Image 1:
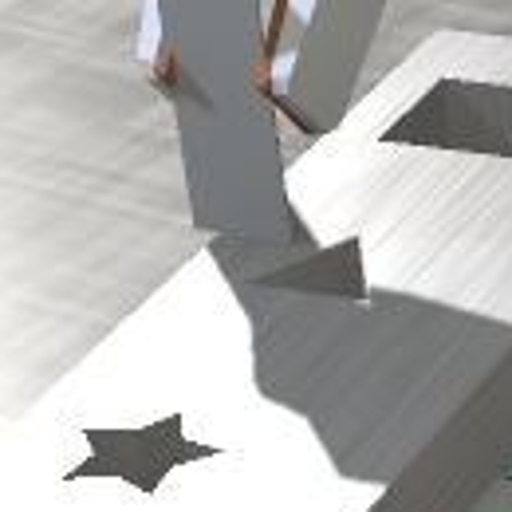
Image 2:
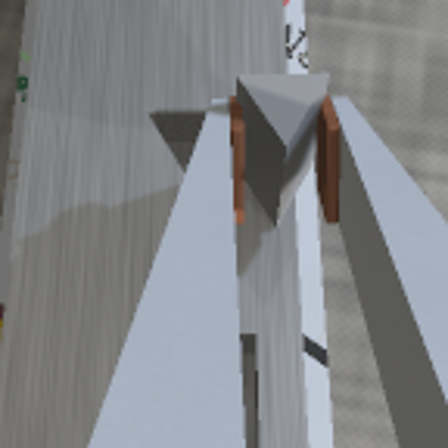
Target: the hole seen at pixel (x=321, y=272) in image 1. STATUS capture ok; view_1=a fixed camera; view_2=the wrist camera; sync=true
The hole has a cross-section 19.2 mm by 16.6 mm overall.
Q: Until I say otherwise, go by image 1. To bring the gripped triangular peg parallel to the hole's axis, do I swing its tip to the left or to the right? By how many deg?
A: 0°

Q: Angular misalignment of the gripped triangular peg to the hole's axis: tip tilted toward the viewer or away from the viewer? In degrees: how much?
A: 0°

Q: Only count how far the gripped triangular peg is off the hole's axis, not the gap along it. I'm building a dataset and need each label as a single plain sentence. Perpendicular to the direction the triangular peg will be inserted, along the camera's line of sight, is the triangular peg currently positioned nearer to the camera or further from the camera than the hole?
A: It is positioned further from the camera.

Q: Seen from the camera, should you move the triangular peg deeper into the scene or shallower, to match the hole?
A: Shallower
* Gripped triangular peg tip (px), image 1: [257, 222]
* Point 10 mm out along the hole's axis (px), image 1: [312, 205]
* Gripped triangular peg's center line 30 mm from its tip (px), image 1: [227, 21]
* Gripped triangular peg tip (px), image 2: [274, 184]
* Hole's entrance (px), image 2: [193, 135]
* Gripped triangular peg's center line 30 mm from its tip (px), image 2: [282, 115]
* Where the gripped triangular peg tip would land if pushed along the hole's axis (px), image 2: [274, 185]
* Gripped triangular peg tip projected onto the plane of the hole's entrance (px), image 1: [257, 223]

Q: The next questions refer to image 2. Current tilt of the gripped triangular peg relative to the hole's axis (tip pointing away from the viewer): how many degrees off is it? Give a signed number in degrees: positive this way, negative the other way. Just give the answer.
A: 0
